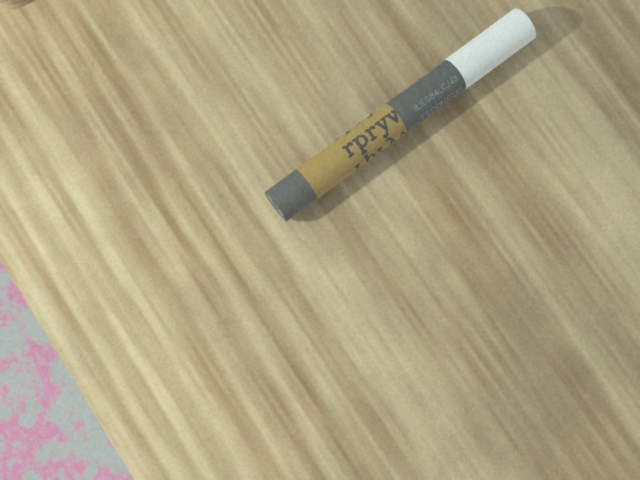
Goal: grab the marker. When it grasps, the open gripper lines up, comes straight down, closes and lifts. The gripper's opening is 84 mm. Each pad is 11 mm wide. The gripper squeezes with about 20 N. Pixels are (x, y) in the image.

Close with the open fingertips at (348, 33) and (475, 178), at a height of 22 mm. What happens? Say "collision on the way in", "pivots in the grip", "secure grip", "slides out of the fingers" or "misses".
misses
